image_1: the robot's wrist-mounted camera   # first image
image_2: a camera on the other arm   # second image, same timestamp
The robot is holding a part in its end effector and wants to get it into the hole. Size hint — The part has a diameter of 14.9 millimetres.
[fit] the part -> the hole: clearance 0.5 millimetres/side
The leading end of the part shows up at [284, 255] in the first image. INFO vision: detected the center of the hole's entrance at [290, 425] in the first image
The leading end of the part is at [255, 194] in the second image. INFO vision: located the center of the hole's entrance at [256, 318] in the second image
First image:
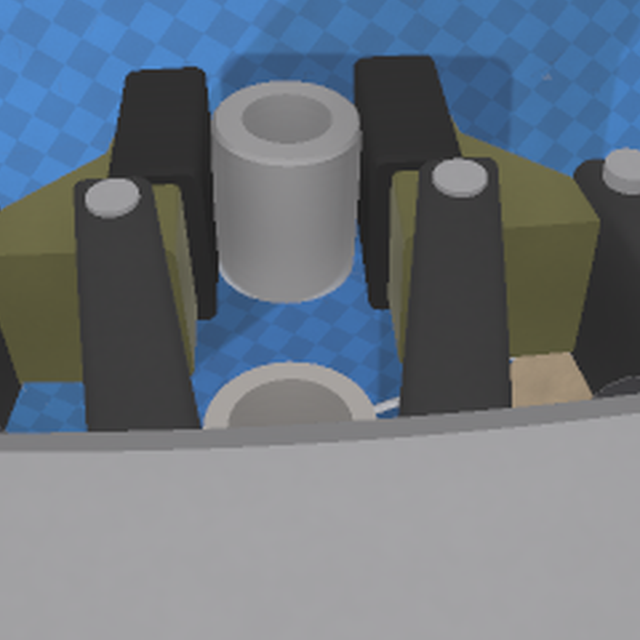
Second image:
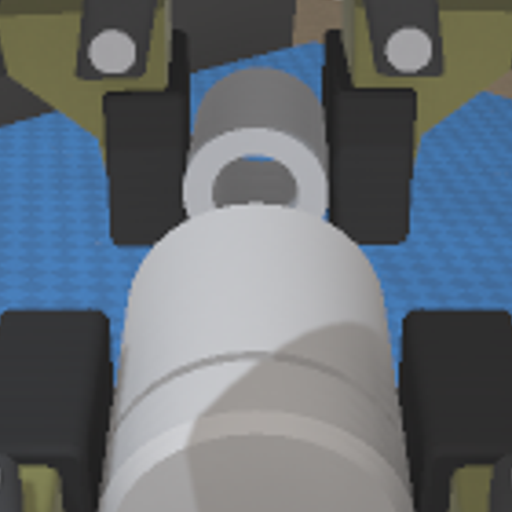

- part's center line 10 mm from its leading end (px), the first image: [286, 182]
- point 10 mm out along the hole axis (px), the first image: [289, 373]
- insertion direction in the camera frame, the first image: [0.02, 0.82, 0.57]
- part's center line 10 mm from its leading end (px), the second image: [258, 154]
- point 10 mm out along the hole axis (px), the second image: [256, 260]
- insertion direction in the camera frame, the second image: [0.00, 0.60, -0.80]
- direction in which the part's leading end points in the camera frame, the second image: [-0.03, 0.59, -0.81]
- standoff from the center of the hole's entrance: 27.2 mm
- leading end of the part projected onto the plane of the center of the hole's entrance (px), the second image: [255, 336]
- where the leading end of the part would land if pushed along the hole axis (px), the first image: [289, 414]
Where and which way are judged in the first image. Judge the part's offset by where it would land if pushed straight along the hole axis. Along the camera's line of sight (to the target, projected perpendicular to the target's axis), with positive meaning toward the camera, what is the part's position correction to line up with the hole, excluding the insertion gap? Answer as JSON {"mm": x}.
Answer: {"mm": 1.9}
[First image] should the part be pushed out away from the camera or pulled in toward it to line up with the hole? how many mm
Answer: pulled in toward the camera, 1.9 mm
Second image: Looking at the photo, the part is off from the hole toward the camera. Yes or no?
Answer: No
